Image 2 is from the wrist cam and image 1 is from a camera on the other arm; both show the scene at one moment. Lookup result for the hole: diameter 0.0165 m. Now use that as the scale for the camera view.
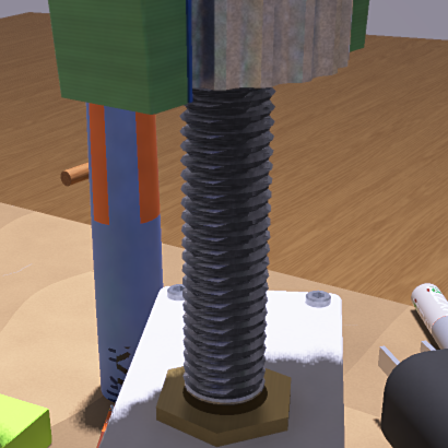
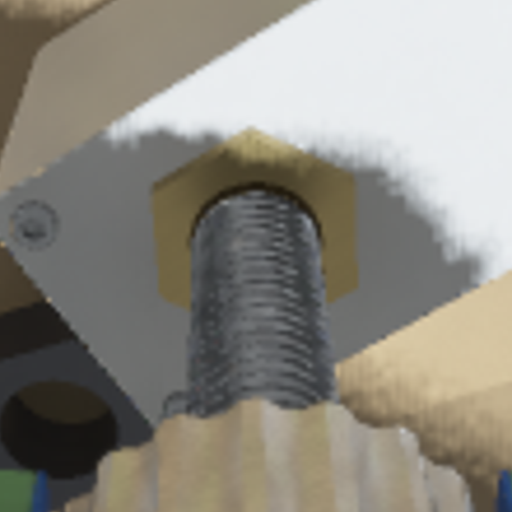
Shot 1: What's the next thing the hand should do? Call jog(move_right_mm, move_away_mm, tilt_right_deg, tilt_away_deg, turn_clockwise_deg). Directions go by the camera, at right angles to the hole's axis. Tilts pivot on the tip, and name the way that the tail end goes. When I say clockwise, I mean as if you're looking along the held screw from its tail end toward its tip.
jog(0.2, -0.1, 0, 0, 0)
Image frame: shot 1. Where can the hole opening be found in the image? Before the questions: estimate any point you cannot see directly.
(224, 391)
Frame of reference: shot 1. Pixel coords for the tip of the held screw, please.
(223, 385)
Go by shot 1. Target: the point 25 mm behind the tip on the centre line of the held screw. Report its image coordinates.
(225, 268)
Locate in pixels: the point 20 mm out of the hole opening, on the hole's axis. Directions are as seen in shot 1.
(225, 300)
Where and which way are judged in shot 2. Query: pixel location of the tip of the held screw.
(255, 246)
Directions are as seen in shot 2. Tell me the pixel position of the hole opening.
(256, 242)
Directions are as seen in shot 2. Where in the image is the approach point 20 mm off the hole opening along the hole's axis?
(259, 326)
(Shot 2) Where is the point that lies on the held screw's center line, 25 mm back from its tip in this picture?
(261, 355)
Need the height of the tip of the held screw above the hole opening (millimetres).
2
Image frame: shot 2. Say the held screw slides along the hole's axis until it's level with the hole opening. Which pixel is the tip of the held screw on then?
(255, 241)
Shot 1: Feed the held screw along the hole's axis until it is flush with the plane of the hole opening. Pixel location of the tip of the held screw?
(223, 391)
